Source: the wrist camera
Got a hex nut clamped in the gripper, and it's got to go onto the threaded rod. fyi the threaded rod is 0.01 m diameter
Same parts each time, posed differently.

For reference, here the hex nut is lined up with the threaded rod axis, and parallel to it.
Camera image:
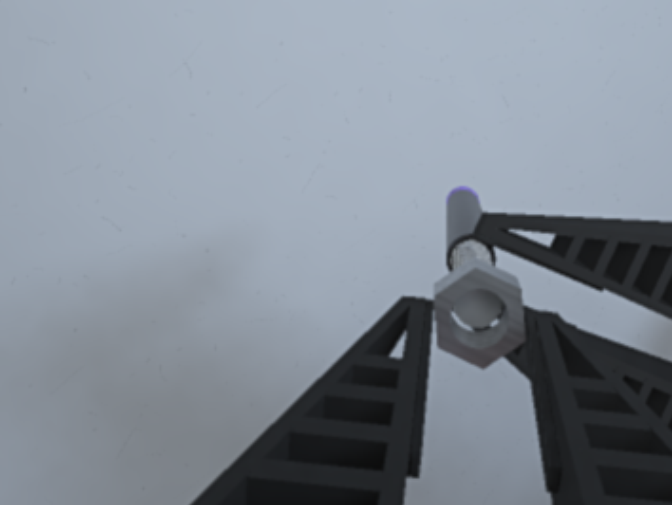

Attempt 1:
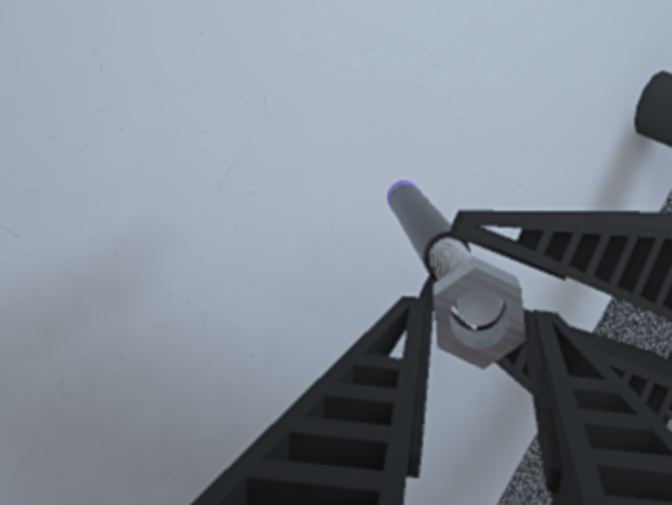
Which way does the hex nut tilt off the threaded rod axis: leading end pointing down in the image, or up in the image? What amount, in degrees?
down, 1°
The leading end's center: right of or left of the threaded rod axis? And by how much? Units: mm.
left, 1.7 mm
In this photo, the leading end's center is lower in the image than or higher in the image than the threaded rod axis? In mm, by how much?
higher, 1.2 mm

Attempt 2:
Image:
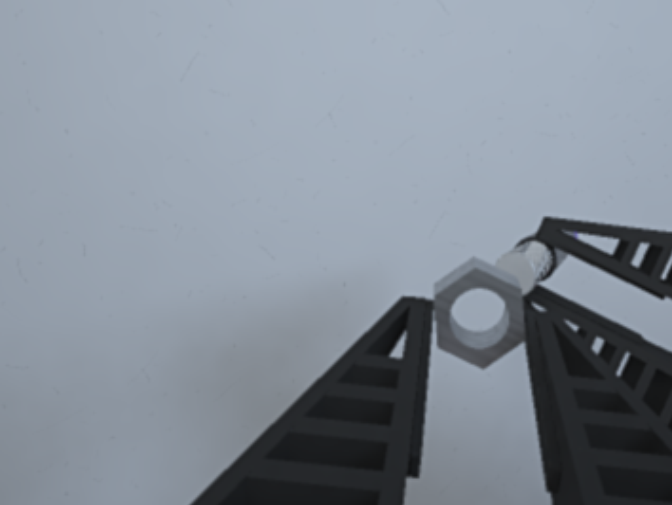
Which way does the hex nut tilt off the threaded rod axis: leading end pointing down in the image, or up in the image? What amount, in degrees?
up, 8°
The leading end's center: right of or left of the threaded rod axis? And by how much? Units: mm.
left, 4.0 mm
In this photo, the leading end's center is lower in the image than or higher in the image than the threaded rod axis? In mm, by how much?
lower, 3.3 mm

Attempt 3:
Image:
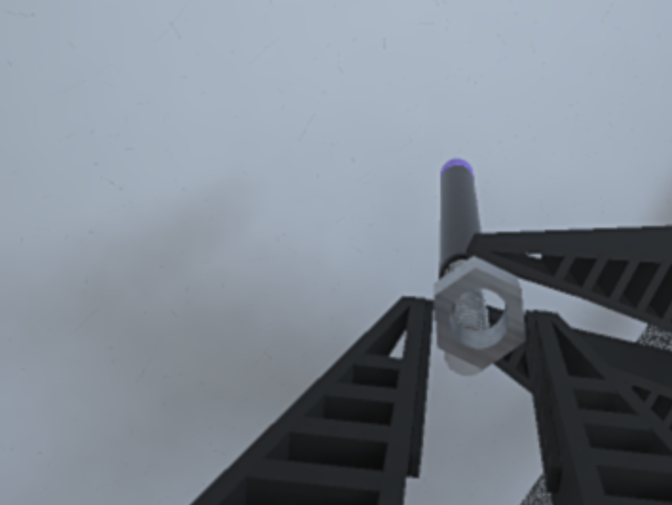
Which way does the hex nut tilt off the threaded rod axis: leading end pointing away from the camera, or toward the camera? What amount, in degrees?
away, 10°
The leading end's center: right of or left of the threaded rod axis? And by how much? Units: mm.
right, 2.6 mm
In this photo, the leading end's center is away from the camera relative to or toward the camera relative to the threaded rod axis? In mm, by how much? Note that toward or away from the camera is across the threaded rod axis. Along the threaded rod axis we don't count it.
toward, 12.3 mm

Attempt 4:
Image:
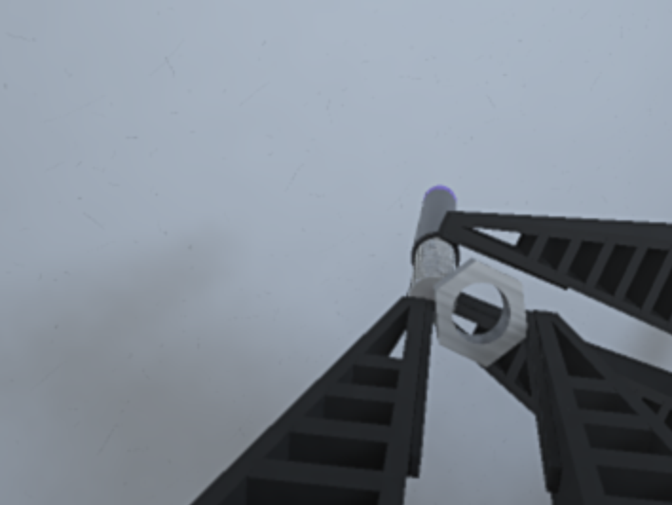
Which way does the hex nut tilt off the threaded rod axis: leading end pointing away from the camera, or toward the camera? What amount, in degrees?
away, 9°
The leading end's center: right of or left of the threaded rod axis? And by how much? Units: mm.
right, 8.4 mm
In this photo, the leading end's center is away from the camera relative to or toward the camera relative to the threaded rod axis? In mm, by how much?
away, 1.0 mm

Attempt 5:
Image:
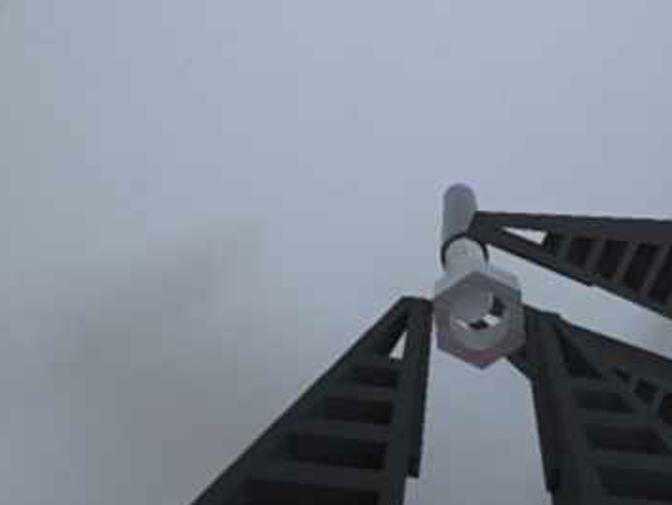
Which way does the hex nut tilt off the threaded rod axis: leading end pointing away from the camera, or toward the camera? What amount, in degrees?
toward, 3°
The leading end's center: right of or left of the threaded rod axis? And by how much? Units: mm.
right, 1.7 mm
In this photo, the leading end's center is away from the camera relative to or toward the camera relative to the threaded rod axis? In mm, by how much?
toward, 1.2 mm

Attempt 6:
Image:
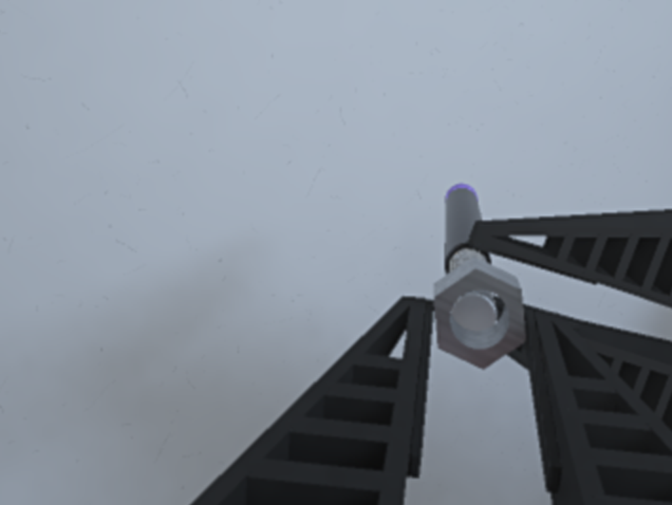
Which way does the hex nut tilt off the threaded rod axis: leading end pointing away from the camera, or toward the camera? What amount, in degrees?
away, 1°
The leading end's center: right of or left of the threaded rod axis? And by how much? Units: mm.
right, 1.0 mm
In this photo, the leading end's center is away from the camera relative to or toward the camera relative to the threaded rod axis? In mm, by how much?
toward, 5.6 mm

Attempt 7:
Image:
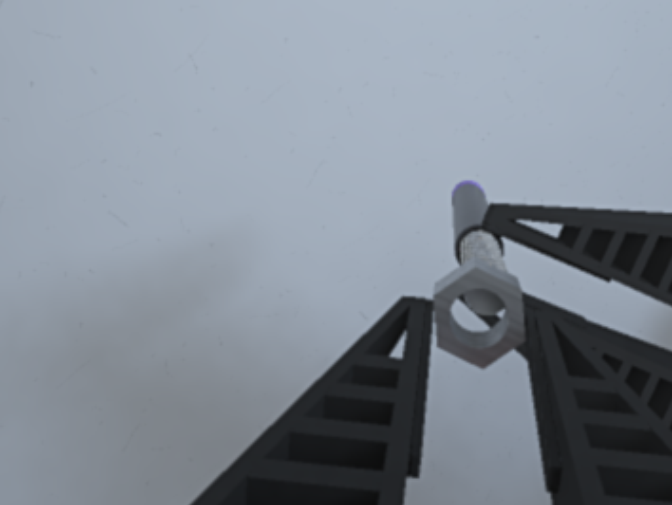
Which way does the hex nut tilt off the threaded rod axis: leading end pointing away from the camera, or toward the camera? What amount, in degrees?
away, 1°
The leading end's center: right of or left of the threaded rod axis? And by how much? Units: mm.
left, 2.4 mm
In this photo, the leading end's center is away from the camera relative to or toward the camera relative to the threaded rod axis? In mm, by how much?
away, 1.8 mm
